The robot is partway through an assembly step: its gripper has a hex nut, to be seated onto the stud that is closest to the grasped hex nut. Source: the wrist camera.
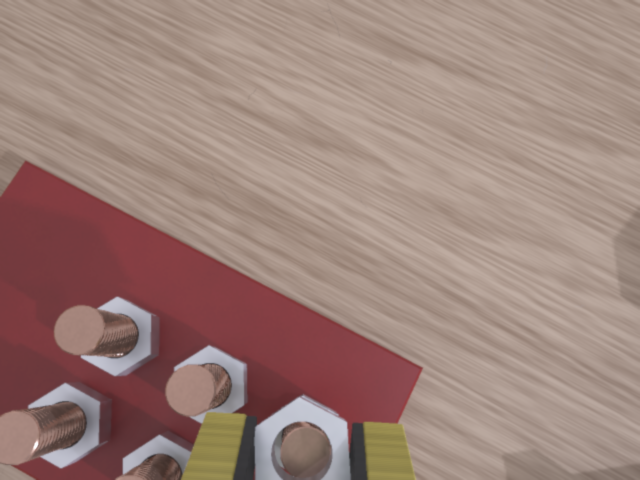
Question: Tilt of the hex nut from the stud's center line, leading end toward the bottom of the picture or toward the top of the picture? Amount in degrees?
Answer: Down, 1.6°
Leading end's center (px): (302, 447)
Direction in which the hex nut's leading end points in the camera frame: [-0.01, 0.24, 0.97]
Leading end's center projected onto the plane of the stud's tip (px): (302, 446)

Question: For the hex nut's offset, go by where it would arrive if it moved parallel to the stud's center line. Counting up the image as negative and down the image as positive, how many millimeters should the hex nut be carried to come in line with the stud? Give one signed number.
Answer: +1.5 mm

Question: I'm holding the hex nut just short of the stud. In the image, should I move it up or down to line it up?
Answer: down
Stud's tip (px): (305, 453)
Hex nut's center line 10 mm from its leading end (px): (301, 453)
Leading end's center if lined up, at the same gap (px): (306, 454)

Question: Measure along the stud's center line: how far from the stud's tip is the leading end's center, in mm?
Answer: Can't tell exactly from nearly end-on: about 0 to 9 mm. A side view would settle it.
